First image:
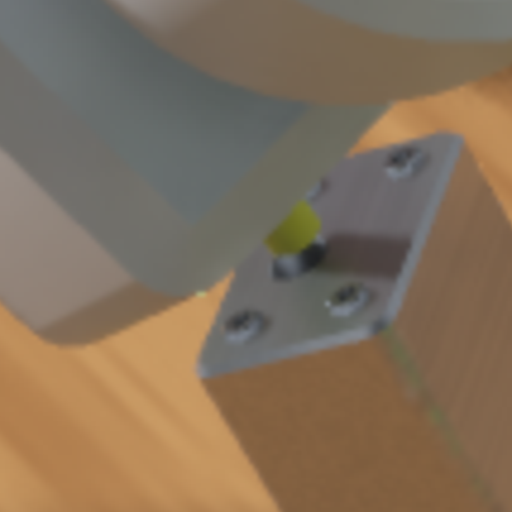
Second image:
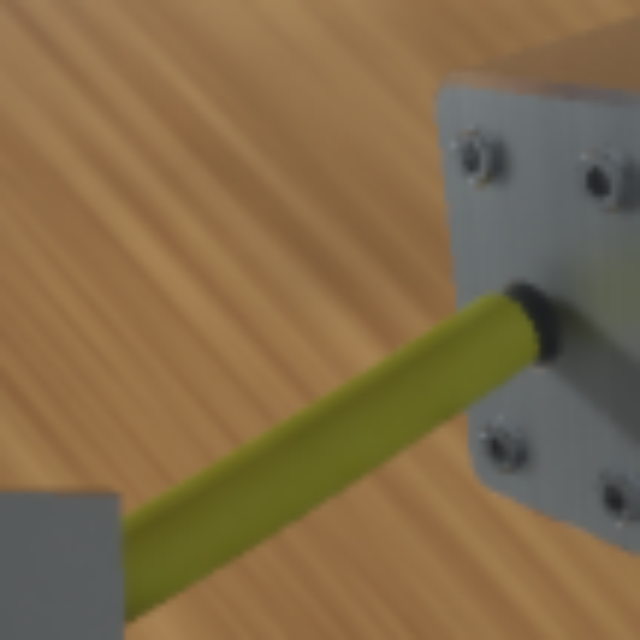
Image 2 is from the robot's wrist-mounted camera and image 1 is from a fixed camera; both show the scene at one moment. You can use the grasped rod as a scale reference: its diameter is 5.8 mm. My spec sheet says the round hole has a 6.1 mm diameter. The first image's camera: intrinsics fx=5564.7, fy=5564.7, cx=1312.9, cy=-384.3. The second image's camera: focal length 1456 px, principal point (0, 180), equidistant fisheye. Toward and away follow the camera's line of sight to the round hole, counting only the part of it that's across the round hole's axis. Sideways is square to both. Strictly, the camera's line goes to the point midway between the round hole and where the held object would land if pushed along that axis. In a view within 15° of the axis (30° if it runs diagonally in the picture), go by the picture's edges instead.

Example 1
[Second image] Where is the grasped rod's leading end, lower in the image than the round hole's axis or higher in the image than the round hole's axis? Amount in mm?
0.3 mm higher

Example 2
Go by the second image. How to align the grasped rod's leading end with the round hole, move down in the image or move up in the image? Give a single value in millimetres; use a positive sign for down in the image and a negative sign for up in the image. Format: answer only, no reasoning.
0.3
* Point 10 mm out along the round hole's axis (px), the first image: (253, 183)
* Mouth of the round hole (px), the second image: (528, 325)
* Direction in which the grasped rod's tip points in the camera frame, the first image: [0.38, 0.71, 0.60]
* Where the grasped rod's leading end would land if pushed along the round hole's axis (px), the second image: (533, 318)

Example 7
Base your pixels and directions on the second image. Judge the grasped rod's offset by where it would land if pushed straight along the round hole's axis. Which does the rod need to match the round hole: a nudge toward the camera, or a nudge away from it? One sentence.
It needs a nudge away from the camera.

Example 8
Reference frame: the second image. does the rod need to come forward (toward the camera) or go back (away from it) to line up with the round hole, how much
back, 0.9 mm
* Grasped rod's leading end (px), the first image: (294, 234)
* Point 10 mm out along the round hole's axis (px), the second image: (420, 373)

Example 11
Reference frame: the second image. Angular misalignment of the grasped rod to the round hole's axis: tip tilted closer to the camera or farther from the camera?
Closer

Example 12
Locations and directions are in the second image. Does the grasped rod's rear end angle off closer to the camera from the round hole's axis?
No
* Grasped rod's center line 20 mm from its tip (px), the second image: (280, 476)
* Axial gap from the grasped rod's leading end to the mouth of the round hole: 2.5 mm
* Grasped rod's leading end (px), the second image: (507, 329)
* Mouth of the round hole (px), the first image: (298, 258)

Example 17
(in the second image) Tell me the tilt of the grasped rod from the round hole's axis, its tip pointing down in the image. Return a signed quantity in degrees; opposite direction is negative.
-8

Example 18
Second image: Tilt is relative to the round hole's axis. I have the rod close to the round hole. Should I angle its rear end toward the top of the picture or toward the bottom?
Top
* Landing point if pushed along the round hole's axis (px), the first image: (305, 253)
